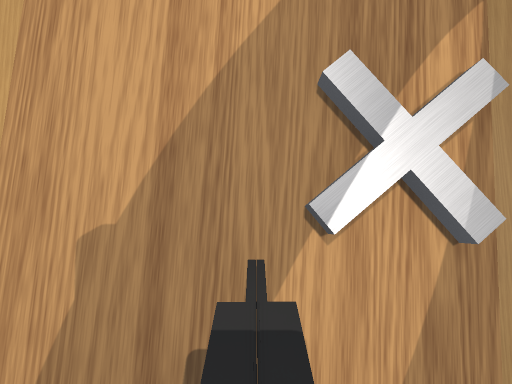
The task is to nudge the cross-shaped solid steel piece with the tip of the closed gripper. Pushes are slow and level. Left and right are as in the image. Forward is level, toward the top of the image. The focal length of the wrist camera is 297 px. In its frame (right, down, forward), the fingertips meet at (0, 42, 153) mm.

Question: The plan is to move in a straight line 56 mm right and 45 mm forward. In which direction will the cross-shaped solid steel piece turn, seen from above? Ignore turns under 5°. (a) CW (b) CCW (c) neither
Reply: c
